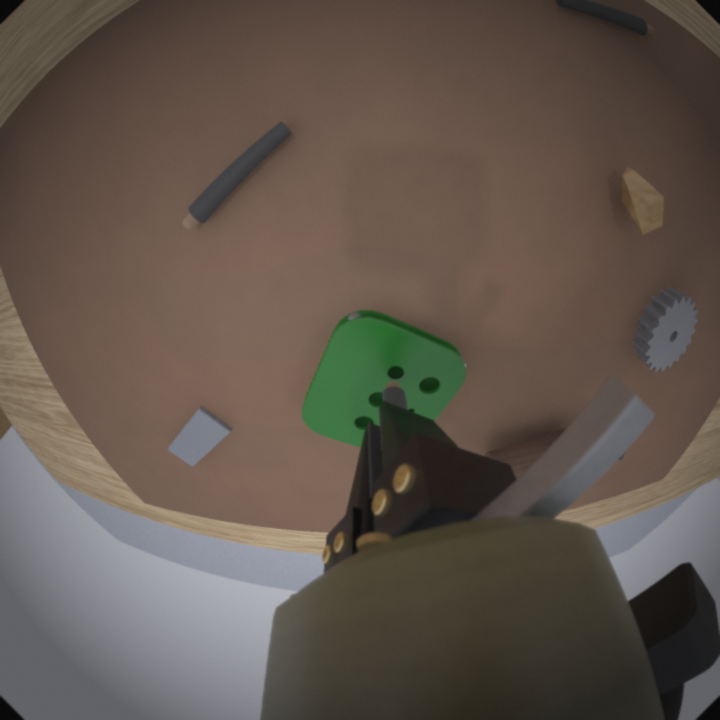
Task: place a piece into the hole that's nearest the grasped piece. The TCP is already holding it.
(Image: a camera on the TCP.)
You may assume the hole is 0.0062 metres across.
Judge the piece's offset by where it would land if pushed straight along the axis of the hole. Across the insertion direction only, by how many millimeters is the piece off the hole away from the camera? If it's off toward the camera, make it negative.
+3.4 mm
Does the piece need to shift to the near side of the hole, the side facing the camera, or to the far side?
near
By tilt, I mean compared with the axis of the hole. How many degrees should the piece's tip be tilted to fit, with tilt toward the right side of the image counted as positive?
3°
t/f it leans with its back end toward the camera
true
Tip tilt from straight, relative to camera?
5° away from the camera.
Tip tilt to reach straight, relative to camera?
5° toward the camera.
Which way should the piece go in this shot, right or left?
It should go right.
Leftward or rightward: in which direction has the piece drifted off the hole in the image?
Leftward
